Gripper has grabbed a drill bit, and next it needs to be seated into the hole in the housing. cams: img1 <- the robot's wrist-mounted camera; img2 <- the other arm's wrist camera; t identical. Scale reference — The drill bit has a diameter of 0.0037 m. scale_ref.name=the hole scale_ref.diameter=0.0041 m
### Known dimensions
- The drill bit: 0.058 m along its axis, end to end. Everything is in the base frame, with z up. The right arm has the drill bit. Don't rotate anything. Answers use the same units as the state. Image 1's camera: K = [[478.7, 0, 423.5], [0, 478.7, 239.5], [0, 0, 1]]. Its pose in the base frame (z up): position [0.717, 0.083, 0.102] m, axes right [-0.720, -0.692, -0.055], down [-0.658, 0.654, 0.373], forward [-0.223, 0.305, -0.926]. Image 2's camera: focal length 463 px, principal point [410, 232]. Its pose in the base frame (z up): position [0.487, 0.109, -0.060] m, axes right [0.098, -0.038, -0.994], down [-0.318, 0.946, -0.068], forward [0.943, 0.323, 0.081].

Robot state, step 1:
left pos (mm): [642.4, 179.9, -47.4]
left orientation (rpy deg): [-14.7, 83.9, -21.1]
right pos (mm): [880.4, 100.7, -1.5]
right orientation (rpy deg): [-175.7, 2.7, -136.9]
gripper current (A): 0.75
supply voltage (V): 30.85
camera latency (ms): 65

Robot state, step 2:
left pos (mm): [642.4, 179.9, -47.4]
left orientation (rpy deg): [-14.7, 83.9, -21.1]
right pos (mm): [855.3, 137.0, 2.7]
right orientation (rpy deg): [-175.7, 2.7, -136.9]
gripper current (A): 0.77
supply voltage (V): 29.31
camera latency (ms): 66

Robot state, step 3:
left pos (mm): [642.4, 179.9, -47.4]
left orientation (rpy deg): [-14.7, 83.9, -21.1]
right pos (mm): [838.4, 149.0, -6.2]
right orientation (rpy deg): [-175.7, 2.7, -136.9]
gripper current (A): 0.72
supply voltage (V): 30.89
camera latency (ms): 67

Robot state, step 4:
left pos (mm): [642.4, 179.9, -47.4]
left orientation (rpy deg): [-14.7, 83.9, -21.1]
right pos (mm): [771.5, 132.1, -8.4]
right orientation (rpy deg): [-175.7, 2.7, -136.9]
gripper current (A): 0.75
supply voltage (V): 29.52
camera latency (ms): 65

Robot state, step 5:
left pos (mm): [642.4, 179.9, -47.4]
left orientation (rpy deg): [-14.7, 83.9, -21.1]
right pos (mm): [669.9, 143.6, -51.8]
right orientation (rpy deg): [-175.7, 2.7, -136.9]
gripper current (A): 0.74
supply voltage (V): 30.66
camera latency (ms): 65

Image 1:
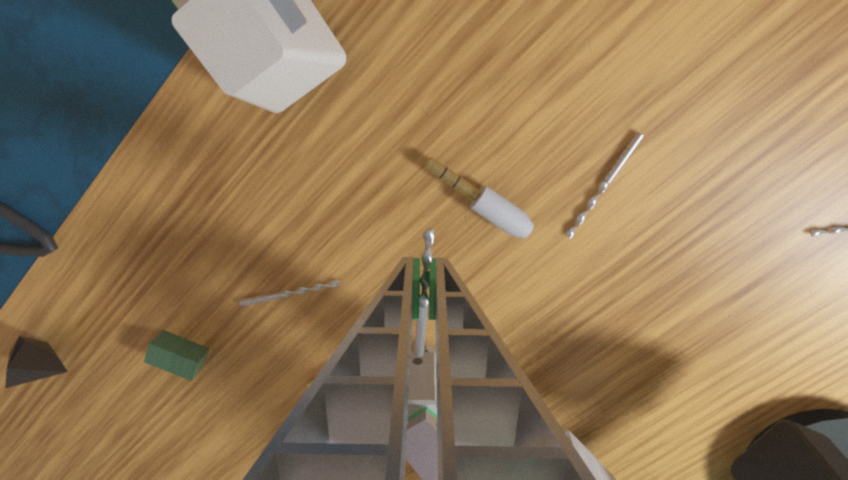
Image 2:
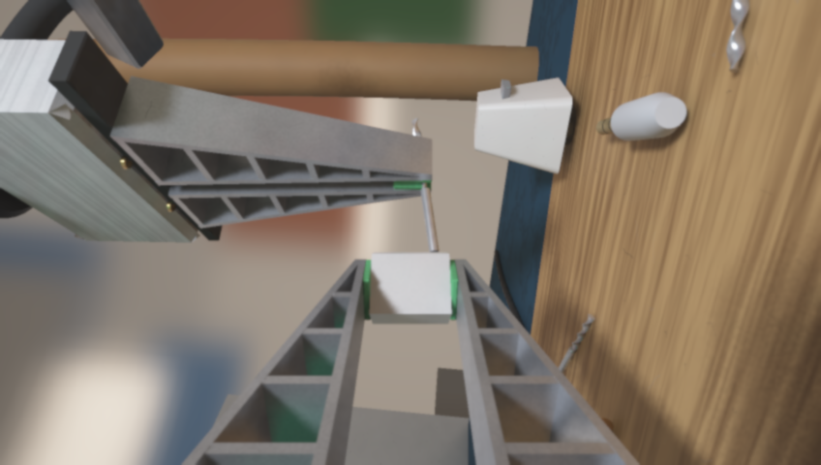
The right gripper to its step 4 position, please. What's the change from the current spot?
[101.6, -11.5, 43.4]
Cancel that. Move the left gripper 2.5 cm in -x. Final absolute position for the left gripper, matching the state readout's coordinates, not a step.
[617.4, 179.9, -47.4]
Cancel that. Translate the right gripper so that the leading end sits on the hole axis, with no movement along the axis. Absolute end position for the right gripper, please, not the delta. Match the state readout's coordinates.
[670.0, 143.9, -50.3]
